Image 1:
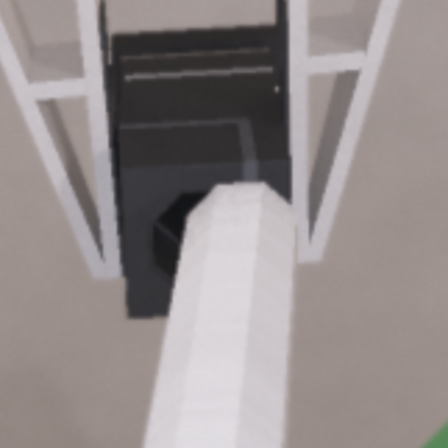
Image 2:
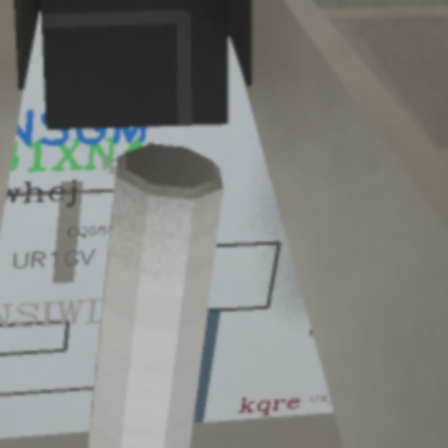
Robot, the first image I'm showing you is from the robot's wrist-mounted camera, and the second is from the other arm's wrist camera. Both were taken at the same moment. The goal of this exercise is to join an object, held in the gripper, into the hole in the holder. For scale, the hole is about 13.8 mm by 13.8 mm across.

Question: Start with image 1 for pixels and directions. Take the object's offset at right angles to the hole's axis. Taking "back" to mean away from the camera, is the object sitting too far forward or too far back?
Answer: too far forward
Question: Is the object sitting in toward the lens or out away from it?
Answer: in
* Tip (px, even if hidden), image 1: (243, 229)
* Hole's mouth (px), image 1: (206, 243)
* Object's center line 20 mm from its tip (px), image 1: (233, 309)
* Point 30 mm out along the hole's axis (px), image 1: (217, 361)
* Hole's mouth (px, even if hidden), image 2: (131, 93)
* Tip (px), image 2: (170, 165)
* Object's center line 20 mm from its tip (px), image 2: (153, 305)
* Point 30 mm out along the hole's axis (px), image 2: (136, 299)
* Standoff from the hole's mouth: 8 mm
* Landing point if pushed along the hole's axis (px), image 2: (169, 109)
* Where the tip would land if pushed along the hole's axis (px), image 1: (240, 203)
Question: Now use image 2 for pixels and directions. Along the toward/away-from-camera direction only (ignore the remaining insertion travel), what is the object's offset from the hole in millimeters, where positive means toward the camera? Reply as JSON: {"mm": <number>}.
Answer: {"mm": 5}
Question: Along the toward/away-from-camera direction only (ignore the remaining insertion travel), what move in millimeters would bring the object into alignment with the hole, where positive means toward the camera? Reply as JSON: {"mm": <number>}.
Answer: {"mm": -5}
